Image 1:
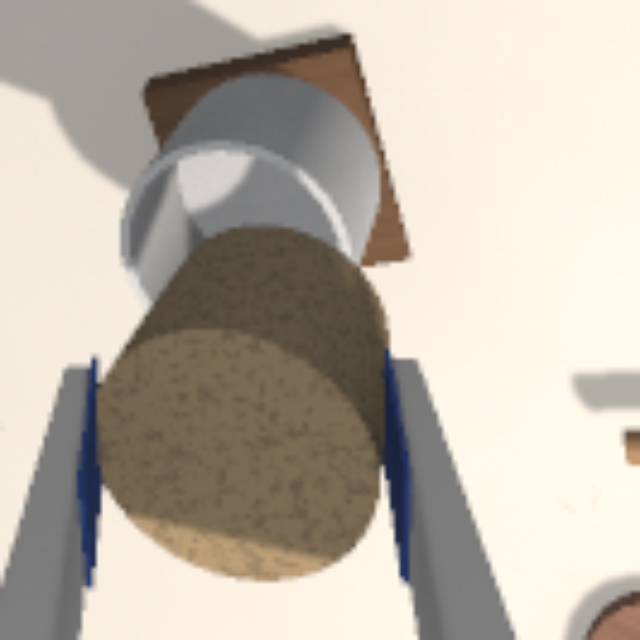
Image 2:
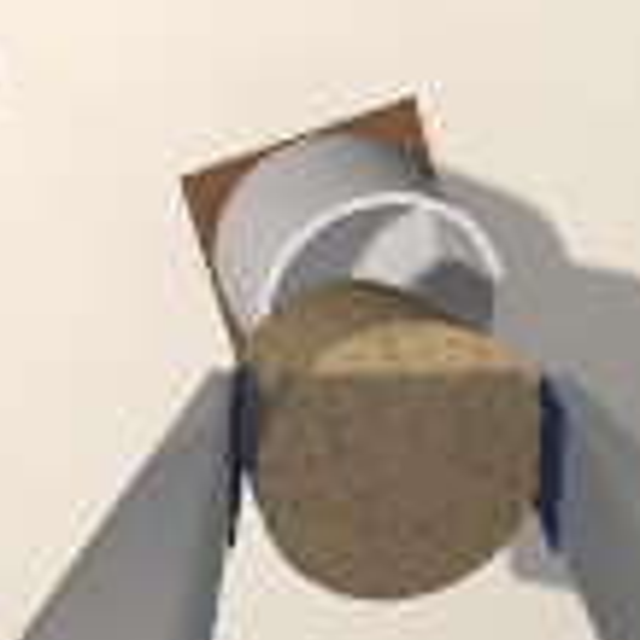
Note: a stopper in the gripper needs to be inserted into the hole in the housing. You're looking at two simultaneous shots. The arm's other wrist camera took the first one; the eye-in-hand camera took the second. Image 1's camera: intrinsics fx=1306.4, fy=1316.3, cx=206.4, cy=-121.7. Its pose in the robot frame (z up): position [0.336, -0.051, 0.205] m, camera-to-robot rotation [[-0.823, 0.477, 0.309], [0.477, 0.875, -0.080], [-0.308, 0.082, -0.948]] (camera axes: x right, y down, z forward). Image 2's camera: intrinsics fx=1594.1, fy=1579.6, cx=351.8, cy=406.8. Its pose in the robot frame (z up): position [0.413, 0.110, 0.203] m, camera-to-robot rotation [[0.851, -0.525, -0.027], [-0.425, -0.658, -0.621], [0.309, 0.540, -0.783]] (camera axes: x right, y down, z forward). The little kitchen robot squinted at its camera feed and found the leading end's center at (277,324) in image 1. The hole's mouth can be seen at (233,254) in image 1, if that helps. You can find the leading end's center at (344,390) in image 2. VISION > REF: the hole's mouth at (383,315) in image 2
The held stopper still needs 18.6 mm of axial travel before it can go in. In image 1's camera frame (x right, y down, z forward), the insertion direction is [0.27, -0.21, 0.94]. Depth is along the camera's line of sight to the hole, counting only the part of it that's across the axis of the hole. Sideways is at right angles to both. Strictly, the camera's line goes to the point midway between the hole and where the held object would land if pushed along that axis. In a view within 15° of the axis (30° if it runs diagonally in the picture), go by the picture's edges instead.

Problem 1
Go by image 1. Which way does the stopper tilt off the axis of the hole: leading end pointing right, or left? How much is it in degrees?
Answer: left, 2 degrees
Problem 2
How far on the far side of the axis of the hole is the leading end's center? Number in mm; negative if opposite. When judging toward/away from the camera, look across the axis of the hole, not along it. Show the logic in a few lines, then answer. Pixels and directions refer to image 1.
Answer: Image 1: leading end at (277,324), hole at (233,254)
Image 2: leading end at (344,390), hole at (383,315)
Let g be the gap along the axis, d the offset away from image 1's camera, and s the offset to the right in image 1
s ≈ 9.3 mm
In image 1 it looks 4.8 mm out along the axis: 0.53 g + 0.85 d - 0.04 s = 4.8
In image 2 it looks 4.4 mm out along the axis: 0.48 g - 0.44 d - 0.76 s = 4.4
Solving: g = 18.8 mm, d = -5.6 mm
Answer: -5.6
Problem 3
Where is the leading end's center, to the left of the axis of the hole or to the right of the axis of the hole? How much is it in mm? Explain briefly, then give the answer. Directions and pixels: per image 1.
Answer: Leading end at (277,324), hole at (233,254)
Gap along the axis ≈ 18.6 mm
Pushed straight in, it lands at (306,254)
Its miss has a component of 65.4 px right
Scale that way ≈ 7.07 px/mm
Offset = 65.4 / 7.07 = 9.3 mm
Answer: right, 9.3 mm
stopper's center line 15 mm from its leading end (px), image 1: (250,401)
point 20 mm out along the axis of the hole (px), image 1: (195,328)
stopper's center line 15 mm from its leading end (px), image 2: (379,434)
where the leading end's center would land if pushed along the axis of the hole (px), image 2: (305,331)
